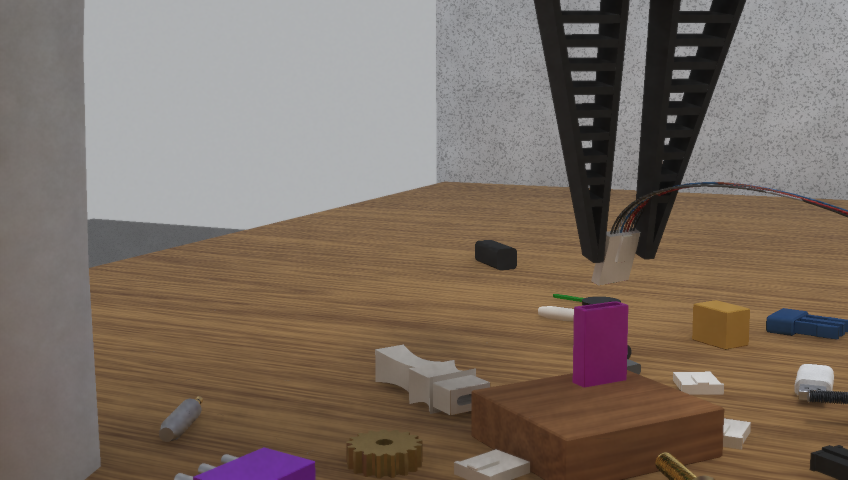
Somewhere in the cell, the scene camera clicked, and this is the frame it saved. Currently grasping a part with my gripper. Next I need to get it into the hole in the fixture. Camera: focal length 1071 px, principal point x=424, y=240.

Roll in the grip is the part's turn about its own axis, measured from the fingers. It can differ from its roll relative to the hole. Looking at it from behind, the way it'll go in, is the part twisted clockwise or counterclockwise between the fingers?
counterclockwise
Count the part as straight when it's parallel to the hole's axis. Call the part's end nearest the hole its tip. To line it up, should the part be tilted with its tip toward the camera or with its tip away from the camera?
Tilt it 11° with its tip toward the camera.
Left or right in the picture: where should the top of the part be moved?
Left
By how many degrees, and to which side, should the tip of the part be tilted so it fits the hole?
12° to the right
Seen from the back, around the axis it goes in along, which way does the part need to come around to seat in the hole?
Clockwise
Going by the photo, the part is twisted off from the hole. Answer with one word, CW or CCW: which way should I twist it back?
CW
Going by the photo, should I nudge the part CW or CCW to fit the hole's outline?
Nudge it 10° CW.
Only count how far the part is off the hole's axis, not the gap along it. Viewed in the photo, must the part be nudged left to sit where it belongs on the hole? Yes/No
Yes
